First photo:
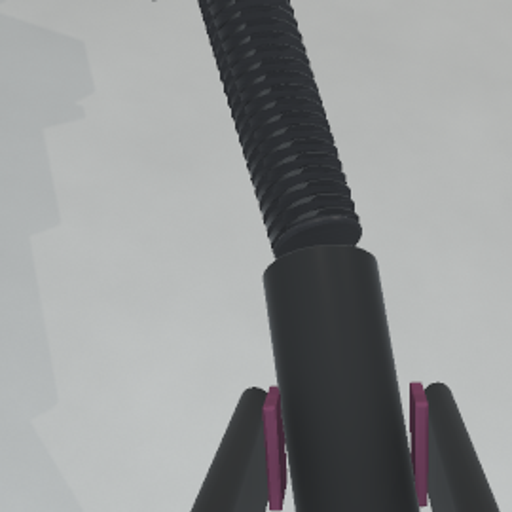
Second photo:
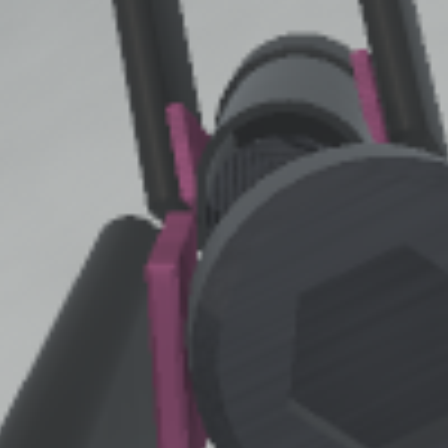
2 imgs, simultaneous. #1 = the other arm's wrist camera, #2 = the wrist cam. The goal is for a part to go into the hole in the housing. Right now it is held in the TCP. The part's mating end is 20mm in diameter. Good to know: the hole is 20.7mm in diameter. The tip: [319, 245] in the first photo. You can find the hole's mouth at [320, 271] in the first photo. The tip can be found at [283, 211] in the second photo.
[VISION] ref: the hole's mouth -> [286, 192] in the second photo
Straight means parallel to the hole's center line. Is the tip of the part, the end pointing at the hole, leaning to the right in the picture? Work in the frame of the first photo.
Yes
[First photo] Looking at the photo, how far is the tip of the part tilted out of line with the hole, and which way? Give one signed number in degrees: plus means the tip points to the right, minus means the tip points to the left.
8°
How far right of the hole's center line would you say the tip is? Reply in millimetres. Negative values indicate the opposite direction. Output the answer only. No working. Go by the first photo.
+0.6
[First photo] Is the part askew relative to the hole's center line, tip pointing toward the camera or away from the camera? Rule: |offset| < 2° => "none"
none
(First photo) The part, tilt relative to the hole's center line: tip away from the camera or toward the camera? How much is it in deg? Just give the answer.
Away, 1°
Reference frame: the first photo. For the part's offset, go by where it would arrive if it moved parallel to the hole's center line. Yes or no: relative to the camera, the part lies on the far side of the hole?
Yes
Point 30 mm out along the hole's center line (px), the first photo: [299, 141]
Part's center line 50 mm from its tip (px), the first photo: [256, 41]
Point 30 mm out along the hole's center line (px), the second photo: [277, 235]
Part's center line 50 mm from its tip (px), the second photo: [327, 269]
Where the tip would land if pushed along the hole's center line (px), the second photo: [285, 203]
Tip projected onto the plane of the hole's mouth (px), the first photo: [323, 273]
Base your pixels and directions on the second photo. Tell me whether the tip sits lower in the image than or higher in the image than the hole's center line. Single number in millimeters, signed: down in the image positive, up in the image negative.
+1.4
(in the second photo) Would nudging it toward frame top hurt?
No
